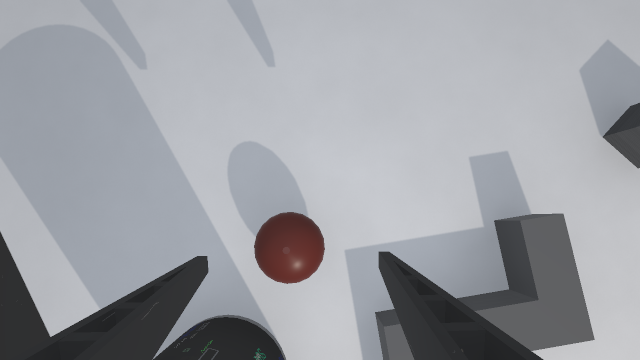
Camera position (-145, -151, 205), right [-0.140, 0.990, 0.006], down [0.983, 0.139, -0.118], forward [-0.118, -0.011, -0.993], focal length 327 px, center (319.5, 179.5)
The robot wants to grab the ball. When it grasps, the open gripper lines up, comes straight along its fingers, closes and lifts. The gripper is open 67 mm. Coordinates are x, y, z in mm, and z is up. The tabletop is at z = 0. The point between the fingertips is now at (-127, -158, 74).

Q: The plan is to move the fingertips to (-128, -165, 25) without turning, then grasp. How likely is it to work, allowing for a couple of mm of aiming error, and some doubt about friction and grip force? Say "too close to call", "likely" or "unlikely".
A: too close to call

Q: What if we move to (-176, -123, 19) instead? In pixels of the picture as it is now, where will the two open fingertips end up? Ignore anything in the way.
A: (315, 174) and (431, 171)

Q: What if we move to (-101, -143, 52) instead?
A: (246, 322) and (396, 318)

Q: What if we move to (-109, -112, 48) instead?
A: (316, 309) and (461, 306)

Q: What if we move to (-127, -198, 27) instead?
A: (163, 241) and (288, 238)
